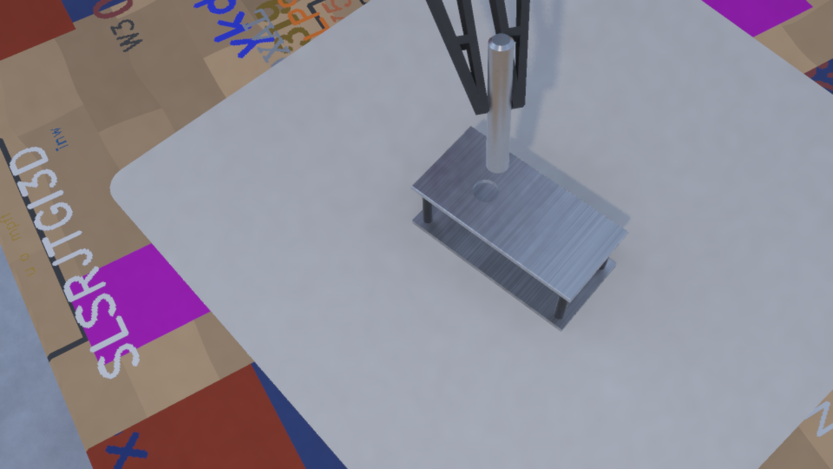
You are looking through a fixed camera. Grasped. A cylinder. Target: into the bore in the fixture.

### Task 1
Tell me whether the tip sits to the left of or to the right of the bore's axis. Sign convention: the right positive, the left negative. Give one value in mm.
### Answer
3.9

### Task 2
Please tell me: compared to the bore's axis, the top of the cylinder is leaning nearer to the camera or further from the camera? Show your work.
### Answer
If it were straight, the cylinder would be seen about 33° from end-on
It's seen about 42° from end-on
Its top leans 42 - 33 = 9° further from the camera, so its tip points nearer to the camera
Answer: further

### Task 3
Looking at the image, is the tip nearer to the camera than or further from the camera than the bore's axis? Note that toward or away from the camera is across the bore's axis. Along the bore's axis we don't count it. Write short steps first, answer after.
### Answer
Tip at (497, 166), bore at (486, 190)
Gap along the axis ≈ 43.0 mm
Pushed straight in, it lands at (491, 218)
Its miss has a component of 26.8 px nearer to the camera
Scale that way ≈ 1.88 px/mm
Offset = 26.8 / 1.88 = 14.3 mm
Answer: nearer
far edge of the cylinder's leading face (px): (498, 161)
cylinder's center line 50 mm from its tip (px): (500, 77)
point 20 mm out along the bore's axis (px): (488, 167)
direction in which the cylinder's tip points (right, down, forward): [0.05, 0.61, 0.79]
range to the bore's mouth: 44.0 cm
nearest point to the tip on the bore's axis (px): (491, 137)
